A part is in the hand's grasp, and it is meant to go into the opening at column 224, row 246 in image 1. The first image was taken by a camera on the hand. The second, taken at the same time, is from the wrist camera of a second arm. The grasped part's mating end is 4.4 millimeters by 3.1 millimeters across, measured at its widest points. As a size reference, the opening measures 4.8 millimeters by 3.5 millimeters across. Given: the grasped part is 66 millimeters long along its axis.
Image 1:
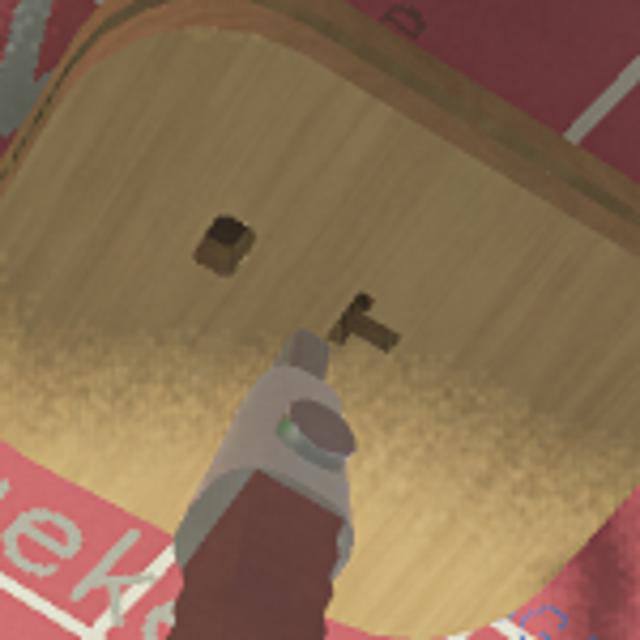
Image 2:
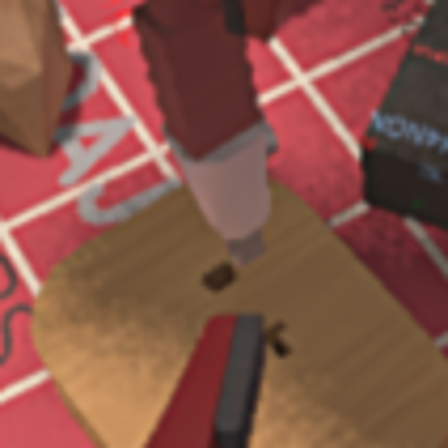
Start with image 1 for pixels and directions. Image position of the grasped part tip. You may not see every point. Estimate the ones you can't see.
[301, 356]

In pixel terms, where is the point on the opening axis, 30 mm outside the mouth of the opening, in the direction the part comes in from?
[191, 472]

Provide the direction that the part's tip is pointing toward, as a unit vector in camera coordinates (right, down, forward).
[0.15, -0.65, 0.74]

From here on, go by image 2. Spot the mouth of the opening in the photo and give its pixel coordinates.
[219, 277]

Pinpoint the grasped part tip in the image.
[247, 252]

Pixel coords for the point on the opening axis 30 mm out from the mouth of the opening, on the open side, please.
[185, 138]

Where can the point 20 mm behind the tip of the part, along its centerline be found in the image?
[220, 149]

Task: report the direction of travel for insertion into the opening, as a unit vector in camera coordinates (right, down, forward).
[0.01, 0.49, 0.87]

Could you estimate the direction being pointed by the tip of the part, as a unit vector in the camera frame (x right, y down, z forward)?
[0.05, 0.53, 0.85]

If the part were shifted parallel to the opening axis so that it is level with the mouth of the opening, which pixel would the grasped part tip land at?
[258, 302]

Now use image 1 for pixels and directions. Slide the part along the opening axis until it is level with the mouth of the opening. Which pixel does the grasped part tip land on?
[309, 272]

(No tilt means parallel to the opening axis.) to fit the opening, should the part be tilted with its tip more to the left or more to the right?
left

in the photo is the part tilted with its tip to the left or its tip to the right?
right

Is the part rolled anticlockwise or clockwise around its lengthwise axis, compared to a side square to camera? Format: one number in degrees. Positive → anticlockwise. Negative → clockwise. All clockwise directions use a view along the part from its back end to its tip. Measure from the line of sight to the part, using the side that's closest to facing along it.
-22

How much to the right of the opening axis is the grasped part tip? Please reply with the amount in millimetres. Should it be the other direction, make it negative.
+6.7

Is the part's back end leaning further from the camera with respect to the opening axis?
no

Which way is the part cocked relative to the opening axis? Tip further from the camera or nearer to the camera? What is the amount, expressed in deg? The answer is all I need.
2 deg further

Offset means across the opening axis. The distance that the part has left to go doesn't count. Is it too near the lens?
No

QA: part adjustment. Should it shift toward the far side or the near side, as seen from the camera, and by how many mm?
Near side, 1.3 mm

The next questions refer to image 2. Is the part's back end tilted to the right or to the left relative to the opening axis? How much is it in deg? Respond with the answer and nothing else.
1 deg left

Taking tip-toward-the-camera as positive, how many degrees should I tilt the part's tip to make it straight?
-3 degrees

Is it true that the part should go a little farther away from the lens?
Yes
